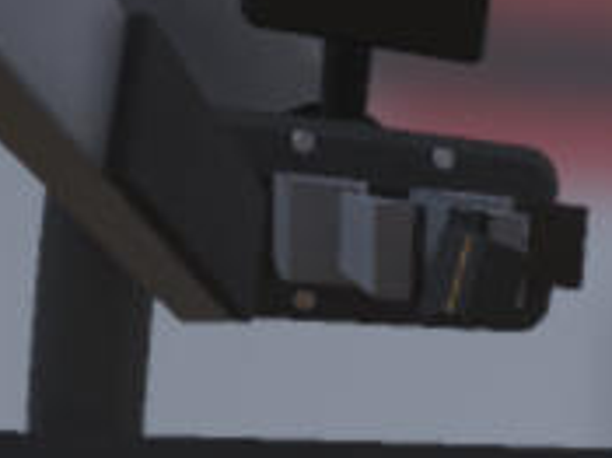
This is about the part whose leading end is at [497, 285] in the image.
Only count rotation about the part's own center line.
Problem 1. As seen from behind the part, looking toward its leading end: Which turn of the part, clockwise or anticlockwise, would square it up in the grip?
clockwise
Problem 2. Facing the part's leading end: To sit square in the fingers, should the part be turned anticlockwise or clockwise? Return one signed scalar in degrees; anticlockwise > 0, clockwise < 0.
14.3
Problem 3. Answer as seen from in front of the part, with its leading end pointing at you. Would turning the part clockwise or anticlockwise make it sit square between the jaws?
anticlockwise
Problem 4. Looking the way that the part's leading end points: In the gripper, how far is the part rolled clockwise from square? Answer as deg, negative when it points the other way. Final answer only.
-14.3
